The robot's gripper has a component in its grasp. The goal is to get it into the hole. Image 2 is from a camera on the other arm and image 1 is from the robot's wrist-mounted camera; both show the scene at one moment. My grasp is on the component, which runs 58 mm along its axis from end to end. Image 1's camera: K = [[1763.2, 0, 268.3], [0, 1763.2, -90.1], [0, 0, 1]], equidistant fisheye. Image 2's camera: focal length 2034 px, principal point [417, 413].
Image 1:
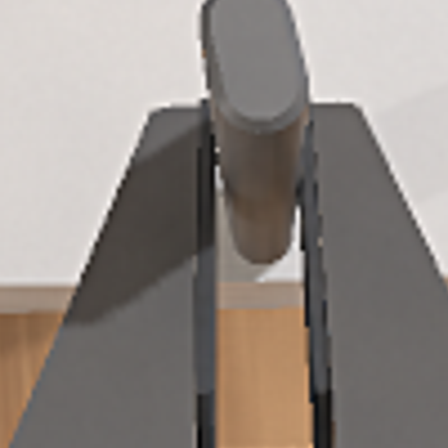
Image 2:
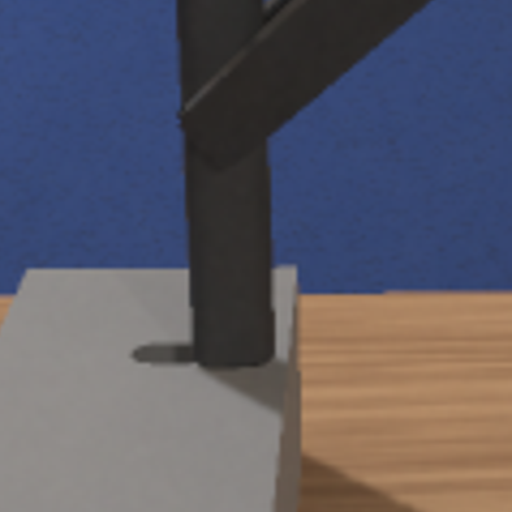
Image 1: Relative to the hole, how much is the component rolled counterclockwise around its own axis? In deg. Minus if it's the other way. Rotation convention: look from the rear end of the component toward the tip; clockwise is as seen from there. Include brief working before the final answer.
Across its tip, its midline runs from [235, 222] to [280, 211]
Matched to the hole, that would run from [235, 217] to [280, 216]
So it's rolled about 12° counterclockwise
=> +12

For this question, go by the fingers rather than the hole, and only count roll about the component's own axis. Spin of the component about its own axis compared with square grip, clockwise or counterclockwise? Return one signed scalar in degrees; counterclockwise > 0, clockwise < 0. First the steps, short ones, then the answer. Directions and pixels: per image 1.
Across its tip, its midline runs from [235, 222] to [280, 211]
Square in the fingers, that would run from [235, 217] to [280, 216]
So it's rolled about 12° counterclockwise
=> +12

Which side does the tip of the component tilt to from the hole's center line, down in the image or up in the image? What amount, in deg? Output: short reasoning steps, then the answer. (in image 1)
Tip at [258, 216]
50 mm back along its center line: [254, 85]
If it were straight, that would be at [254, 85]
The difference has a component of 0.0 px up in the image
At about 17.16 px/mm, that's 0.0 / 17.16 = 0.0 mm
Its rear end leans asin(0.0 / 50) = 0° that way
=> 0°

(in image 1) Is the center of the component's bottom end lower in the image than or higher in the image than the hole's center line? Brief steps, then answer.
Tip at [258, 216], hole at [286, 143]
Gap along the axis ≈ 0.2 mm
Pushed straight in, it lands at [258, 217]
Its miss has a component of 74.0 px down in the image
Scale that way ≈ 11.58 px/mm
Offset = 74.0 / 11.58 = 6.4 mm
=> Lower
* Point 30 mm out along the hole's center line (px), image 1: [291, 60]
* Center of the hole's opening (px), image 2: [175, 353]
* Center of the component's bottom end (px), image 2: [234, 361]
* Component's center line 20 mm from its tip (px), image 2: [227, 175]
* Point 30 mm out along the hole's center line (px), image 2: [160, 72]
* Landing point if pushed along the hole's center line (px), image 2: [234, 362]
